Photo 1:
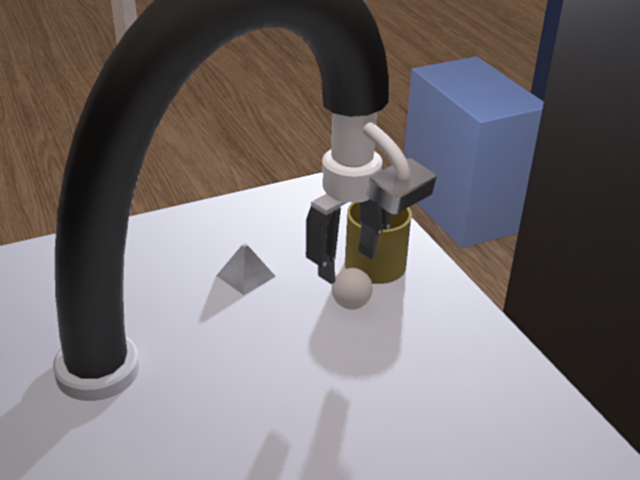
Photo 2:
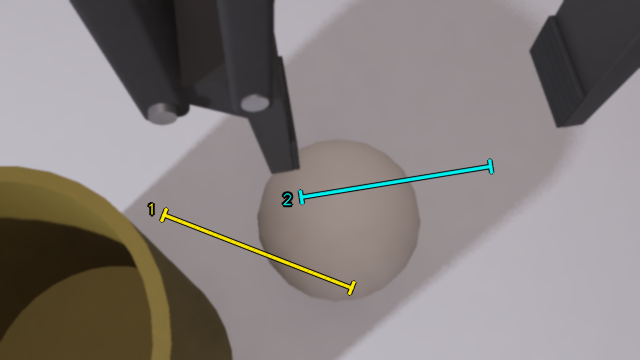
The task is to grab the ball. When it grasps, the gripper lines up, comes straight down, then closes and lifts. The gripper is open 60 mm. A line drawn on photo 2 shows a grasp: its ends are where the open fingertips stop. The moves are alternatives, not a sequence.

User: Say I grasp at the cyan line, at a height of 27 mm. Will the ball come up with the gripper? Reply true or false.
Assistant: false

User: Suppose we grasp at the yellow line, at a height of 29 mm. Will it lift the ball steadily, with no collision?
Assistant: No.
